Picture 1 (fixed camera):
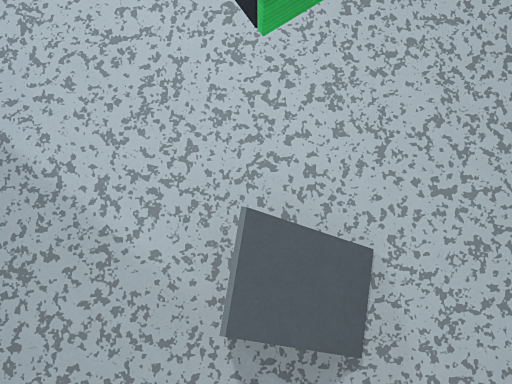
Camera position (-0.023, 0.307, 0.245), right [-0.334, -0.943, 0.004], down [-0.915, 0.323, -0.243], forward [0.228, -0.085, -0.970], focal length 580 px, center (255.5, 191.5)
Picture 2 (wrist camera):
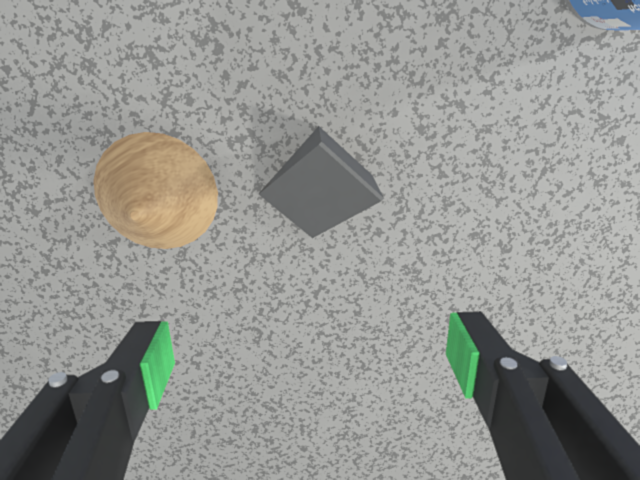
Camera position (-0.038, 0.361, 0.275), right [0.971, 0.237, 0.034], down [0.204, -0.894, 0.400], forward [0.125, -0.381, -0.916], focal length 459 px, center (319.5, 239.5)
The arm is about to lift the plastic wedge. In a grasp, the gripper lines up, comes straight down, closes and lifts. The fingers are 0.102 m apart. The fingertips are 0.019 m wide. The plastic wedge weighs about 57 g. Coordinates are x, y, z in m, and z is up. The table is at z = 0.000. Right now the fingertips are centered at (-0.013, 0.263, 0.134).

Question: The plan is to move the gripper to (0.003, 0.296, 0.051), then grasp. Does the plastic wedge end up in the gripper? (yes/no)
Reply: no

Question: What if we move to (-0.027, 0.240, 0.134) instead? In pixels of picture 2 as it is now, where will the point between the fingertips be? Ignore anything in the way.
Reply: (261, 379)

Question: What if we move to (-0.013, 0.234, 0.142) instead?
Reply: (293, 412)
